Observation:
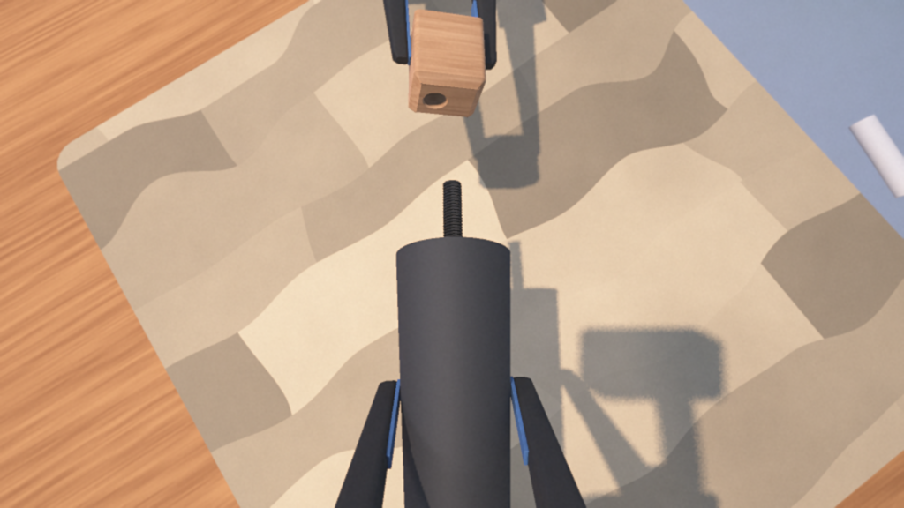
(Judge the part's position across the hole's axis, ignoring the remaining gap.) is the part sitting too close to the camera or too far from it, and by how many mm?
too far from the camera, 4.9 mm

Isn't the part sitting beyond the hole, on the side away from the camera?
Yes

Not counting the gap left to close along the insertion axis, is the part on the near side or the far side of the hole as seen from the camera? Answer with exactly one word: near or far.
far

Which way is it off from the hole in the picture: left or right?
Right
